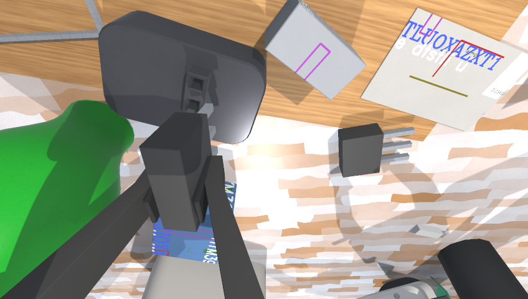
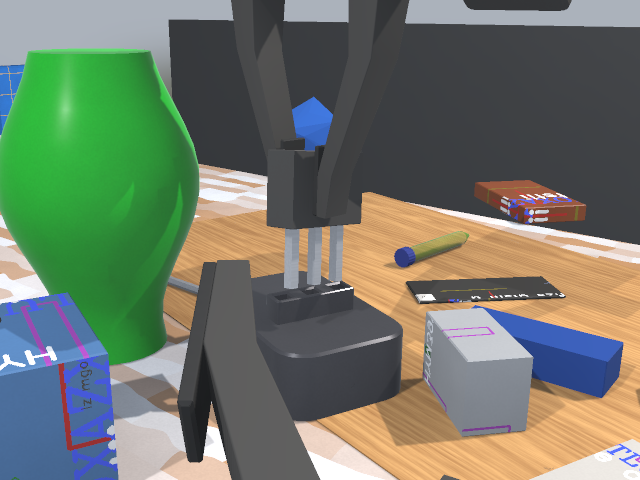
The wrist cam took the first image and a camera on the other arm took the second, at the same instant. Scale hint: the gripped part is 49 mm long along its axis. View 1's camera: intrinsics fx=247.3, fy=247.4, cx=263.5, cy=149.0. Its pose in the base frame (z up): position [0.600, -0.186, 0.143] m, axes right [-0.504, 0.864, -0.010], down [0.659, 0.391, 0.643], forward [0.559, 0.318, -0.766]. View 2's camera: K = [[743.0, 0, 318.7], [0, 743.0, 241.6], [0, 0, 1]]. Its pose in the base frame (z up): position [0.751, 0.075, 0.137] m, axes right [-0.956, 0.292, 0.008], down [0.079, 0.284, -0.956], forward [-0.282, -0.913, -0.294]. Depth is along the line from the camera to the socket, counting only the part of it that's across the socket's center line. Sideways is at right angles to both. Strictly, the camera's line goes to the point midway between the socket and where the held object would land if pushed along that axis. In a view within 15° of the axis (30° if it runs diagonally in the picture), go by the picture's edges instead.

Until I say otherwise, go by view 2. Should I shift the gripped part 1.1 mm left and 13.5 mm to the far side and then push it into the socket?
No. Tilt the gripped part's tail end 10 degrees to the near side, pivoting on its tip. Twist it 18 degrees clockwise, as seen from its tail end. Then make that move, and slide it straight in.

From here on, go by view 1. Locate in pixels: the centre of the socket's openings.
(192, 105)

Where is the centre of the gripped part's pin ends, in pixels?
(212, 129)

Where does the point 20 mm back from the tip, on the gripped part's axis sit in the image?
(199, 149)

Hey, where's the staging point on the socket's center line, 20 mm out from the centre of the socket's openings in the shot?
(182, 128)

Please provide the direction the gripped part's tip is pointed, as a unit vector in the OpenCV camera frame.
[0.11, -0.52, 0.84]

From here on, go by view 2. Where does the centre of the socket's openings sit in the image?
(310, 290)

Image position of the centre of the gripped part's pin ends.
(313, 284)

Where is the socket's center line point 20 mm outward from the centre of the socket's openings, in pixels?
(311, 241)

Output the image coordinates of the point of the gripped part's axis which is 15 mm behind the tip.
(314, 243)

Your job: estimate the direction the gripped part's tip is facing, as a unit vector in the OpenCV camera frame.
[-0.03, 0.99, 0.12]

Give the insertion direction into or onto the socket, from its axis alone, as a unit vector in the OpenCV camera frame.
[-0.01, 0.96, 0.29]

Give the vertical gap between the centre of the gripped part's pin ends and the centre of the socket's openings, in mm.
7.7

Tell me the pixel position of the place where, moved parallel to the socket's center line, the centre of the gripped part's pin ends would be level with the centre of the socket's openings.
(313, 303)

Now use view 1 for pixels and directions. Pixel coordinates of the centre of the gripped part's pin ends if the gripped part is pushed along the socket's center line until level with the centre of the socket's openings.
(214, 120)
